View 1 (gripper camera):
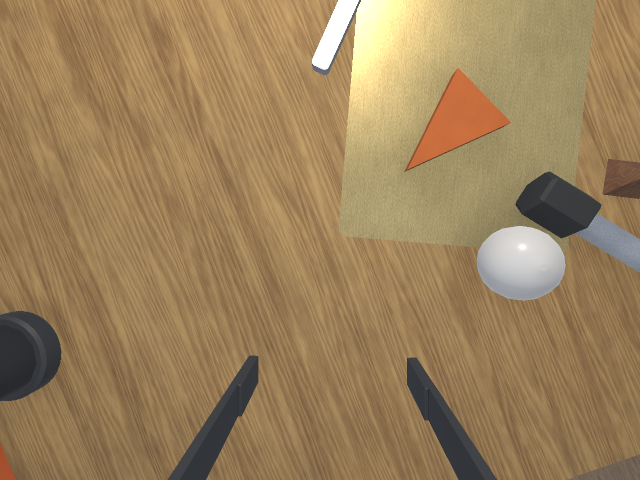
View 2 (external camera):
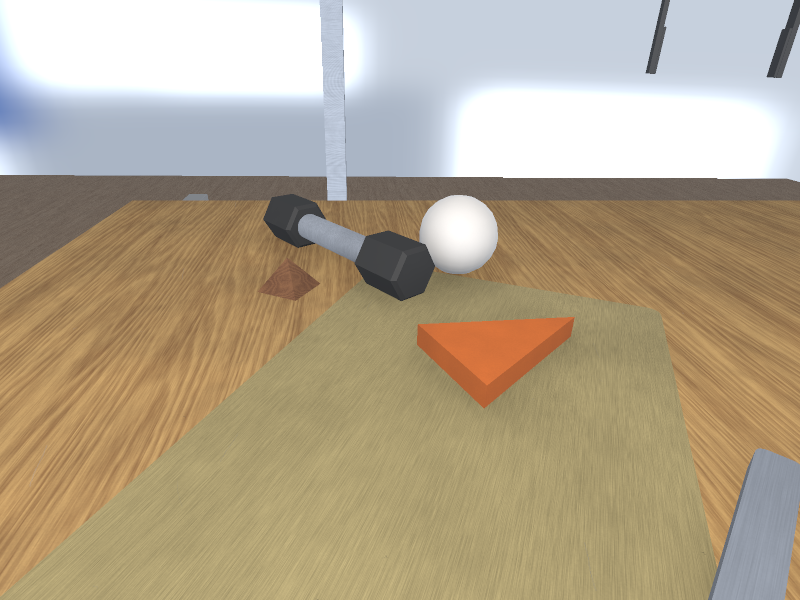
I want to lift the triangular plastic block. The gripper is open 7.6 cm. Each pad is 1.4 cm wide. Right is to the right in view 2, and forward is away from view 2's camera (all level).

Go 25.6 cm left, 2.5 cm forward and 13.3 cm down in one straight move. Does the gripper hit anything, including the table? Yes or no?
Yes
